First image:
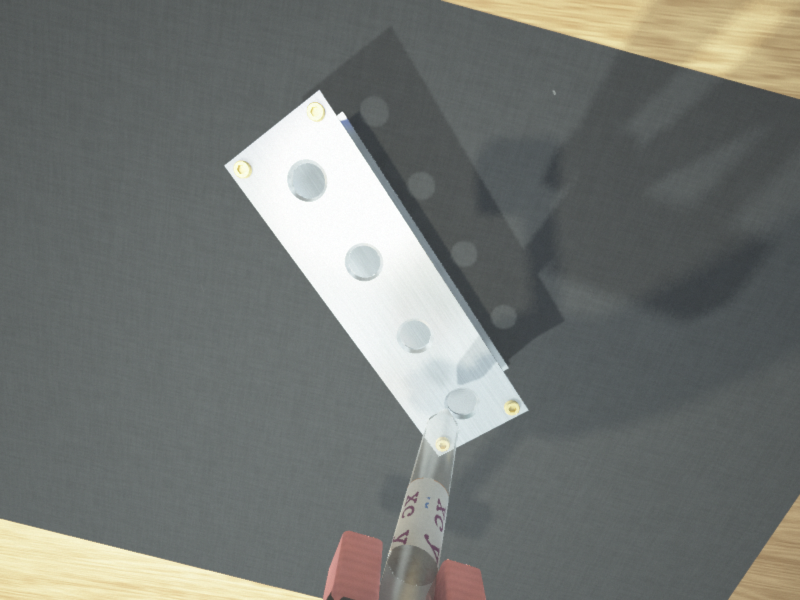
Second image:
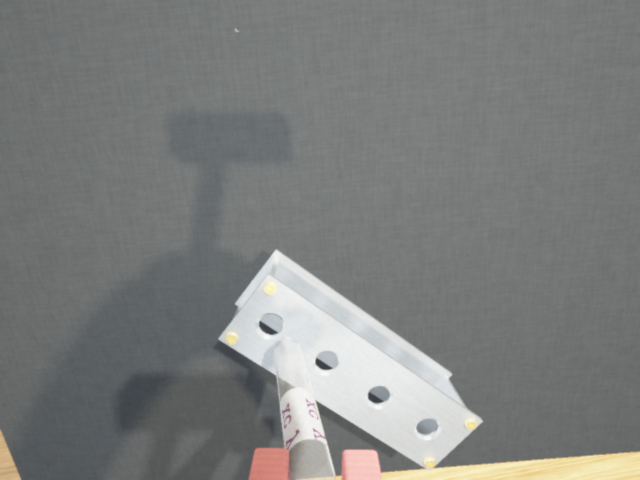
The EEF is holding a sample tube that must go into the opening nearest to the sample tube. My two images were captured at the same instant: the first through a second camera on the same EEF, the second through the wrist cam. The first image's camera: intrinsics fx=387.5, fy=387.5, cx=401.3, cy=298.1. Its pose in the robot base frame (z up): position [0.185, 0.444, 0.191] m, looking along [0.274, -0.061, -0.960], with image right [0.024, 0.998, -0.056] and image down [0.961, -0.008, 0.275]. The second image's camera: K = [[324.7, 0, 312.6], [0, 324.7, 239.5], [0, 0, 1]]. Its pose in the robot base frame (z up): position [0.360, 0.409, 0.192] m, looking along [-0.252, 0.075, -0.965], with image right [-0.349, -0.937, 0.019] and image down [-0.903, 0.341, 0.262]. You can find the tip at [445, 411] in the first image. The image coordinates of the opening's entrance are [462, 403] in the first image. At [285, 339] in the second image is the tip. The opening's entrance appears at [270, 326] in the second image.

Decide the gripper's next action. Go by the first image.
Tilt the sample tube's tail end 9.7° to the right, pivoting on its tip. Move the sample tube 0.0076 m to the right and 0.0045 m away from the viewer. Then slide it straight in.
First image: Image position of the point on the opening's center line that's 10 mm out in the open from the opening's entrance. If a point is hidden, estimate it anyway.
[464, 416]
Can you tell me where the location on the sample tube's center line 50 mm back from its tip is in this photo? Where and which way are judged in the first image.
[426, 501]
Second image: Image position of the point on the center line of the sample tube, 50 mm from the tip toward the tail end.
[298, 407]
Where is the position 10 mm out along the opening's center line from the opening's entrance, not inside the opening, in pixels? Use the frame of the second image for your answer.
[268, 336]
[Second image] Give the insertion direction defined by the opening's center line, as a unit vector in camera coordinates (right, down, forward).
[-0.02, -0.26, 0.96]
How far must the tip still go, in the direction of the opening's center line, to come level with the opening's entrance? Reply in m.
0.0123 m
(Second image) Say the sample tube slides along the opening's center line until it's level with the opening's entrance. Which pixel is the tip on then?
[286, 326]
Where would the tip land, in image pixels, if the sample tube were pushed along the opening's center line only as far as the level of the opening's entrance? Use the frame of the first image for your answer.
[444, 396]
